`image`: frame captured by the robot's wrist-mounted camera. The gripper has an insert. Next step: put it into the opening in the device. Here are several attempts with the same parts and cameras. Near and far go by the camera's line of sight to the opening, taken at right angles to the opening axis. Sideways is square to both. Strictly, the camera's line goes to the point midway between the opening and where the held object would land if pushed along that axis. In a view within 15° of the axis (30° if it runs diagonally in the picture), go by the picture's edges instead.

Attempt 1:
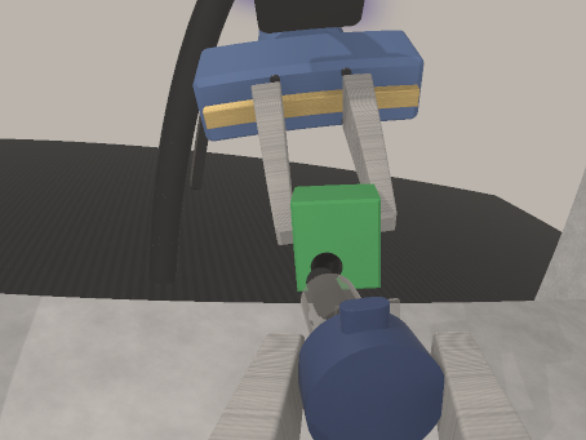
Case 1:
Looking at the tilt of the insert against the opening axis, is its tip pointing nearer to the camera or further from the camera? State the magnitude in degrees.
further, 6 degrees

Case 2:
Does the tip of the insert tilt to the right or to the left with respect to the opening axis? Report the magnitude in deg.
left, 9 degrees

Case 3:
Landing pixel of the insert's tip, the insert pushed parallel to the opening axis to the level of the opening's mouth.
(321, 257)

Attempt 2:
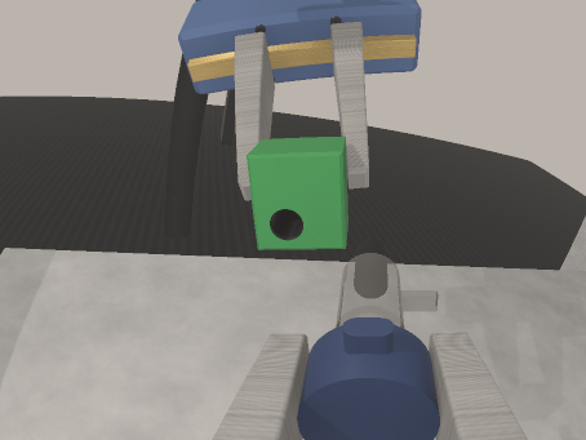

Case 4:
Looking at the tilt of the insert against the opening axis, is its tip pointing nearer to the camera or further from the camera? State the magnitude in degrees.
nearer, 1 degree

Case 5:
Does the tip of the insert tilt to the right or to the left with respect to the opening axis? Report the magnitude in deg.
right, 1 degree

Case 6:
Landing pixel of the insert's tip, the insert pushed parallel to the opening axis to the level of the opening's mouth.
(370, 233)

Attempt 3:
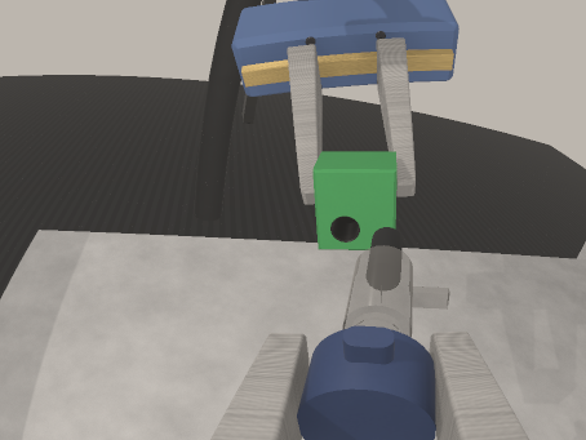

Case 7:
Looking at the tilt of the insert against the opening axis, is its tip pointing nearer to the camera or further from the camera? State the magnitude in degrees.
nearer, 3 degrees

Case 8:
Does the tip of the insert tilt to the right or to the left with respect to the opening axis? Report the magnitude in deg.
right, 3 degrees

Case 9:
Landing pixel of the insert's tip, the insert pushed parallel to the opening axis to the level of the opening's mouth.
(387, 196)

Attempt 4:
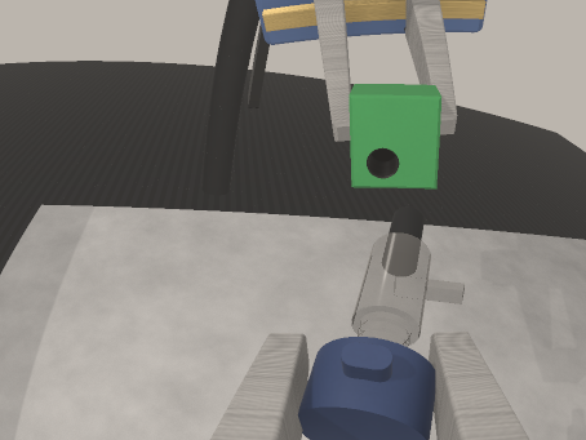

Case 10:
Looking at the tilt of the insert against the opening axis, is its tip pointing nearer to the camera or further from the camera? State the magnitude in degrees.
nearer, 11 degrees

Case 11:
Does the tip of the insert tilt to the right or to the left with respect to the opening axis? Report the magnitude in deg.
right, 9 degrees

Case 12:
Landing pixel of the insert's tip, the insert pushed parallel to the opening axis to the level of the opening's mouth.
(406, 177)

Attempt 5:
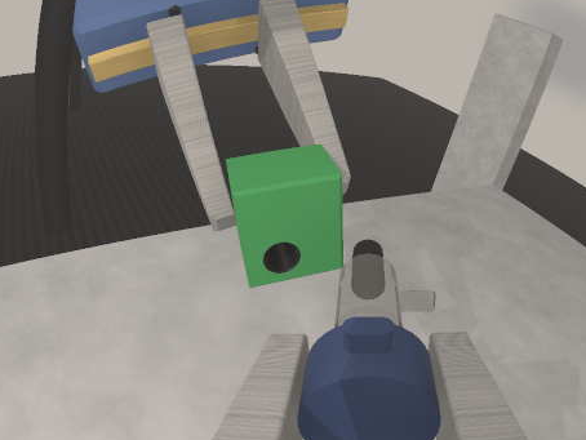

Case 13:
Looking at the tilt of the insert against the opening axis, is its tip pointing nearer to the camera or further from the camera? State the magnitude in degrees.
further, 16 degrees

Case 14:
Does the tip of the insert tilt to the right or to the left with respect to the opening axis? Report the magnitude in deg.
right, 16 degrees

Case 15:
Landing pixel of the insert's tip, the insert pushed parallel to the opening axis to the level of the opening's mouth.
(363, 245)

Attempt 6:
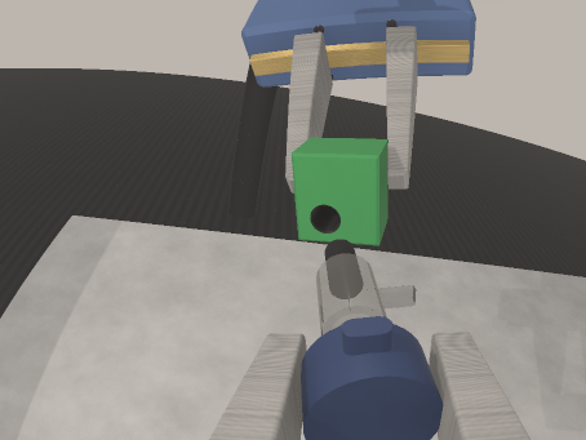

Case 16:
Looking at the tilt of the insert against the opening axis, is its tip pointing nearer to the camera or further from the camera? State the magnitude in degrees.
further, 9 degrees

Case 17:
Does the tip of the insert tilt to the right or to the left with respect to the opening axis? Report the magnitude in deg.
left, 16 degrees

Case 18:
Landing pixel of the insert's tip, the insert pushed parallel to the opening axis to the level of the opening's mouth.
(355, 219)
